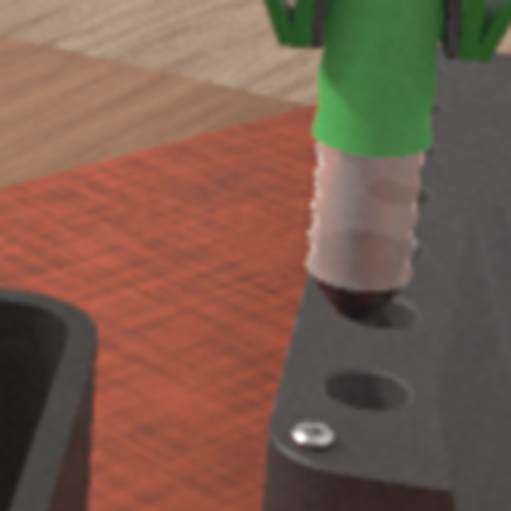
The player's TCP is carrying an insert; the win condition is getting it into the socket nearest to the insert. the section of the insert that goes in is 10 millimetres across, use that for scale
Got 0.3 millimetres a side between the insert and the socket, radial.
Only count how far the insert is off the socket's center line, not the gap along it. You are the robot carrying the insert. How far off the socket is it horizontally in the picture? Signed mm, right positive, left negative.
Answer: -2 mm
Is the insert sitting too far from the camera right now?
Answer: No
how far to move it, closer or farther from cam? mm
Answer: farther, 2 mm
